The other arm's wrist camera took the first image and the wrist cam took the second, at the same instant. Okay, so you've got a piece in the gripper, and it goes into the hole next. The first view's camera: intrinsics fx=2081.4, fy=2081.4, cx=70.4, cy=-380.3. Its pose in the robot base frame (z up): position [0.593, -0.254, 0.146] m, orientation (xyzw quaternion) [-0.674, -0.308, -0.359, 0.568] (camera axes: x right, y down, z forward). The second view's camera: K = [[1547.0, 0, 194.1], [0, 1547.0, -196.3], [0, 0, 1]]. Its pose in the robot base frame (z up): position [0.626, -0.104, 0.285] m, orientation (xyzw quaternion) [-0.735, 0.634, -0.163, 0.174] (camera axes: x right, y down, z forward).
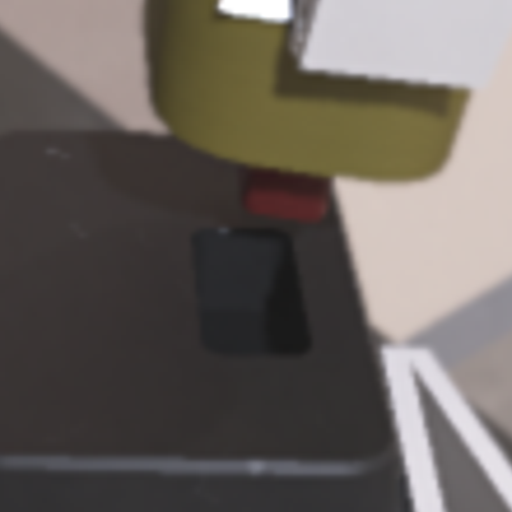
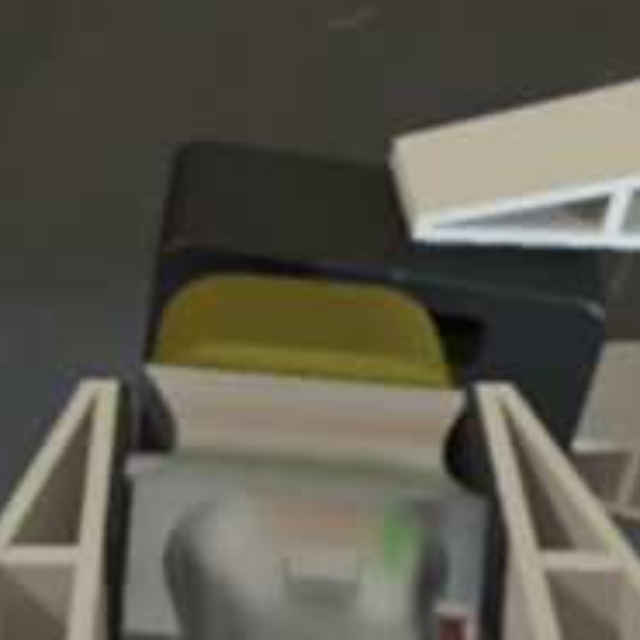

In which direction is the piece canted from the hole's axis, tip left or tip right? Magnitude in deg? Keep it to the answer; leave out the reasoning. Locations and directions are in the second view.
5° left

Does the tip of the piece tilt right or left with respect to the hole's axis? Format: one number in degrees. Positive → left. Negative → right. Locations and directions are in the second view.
+5

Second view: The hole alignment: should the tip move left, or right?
Right

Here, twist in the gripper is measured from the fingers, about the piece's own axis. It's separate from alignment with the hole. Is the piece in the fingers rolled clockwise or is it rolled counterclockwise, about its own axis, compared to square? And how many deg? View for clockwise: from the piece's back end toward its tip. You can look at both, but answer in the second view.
5° clockwise

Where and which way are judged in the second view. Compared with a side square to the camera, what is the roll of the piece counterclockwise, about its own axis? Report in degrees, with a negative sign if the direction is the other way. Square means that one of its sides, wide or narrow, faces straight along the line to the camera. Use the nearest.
-9

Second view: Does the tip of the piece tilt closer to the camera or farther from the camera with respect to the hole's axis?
Farther

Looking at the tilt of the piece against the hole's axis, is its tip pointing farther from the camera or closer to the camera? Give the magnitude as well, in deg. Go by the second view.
8° farther

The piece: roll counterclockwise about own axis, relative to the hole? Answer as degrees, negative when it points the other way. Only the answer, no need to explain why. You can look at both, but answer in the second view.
+2

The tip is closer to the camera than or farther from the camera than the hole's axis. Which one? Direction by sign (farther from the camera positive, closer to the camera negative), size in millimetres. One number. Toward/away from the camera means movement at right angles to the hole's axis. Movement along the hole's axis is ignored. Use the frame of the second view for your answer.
-4

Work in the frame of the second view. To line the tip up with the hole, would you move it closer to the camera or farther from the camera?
Farther

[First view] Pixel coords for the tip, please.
[271, 160]

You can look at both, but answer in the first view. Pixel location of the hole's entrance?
[248, 287]

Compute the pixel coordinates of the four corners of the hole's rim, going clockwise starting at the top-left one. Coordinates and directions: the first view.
[190, 226], [289, 228], [315, 357], [202, 355]

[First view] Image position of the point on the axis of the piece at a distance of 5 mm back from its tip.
[284, 97]

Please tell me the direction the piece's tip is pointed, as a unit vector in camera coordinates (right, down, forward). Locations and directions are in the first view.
[-0.17, 0.96, 0.24]

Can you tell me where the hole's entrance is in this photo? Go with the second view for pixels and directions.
[397, 330]

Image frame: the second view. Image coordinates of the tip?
[291, 327]

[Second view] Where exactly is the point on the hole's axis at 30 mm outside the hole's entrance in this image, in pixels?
[400, 594]

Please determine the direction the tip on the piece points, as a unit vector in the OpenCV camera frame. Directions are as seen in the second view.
[0.02, -0.33, 0.94]

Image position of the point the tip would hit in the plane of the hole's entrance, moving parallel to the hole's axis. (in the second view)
[293, 297]

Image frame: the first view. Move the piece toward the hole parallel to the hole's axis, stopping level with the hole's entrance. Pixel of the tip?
[269, 213]
